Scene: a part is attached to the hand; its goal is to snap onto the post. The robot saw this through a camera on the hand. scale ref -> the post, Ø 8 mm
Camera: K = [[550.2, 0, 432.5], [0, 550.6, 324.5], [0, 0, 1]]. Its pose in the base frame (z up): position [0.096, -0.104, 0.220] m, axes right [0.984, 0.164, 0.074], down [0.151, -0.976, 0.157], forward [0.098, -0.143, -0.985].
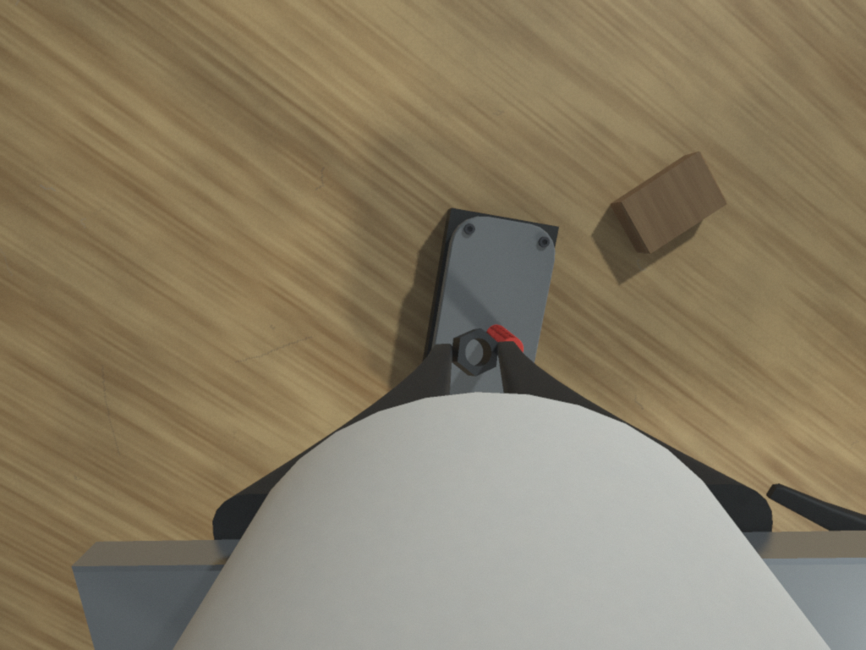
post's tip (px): (511, 349)
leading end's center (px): (470, 352)
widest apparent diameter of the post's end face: 24 px
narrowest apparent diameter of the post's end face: 23 px
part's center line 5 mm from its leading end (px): (476, 352)
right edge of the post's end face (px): (523, 349)
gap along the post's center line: 2.2 mm
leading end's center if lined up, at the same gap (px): (513, 350)
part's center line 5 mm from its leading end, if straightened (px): (472, 355)
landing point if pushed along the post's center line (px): (469, 350)

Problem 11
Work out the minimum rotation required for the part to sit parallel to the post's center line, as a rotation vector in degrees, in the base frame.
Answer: [14, -11, 0]

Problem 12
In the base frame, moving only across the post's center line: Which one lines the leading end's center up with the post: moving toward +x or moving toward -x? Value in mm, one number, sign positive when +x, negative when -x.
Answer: 13.6

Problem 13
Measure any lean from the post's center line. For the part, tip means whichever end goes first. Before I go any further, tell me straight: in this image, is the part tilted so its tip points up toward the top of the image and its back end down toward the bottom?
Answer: No

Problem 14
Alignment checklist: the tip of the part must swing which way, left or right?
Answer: right

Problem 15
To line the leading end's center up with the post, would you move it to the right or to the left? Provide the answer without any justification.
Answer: right

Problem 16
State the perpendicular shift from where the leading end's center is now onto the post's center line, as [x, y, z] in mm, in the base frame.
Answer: [13.6, 2.6, 0.0]

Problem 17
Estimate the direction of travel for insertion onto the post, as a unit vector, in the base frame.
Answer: [0.00, 0.00, -1.00]
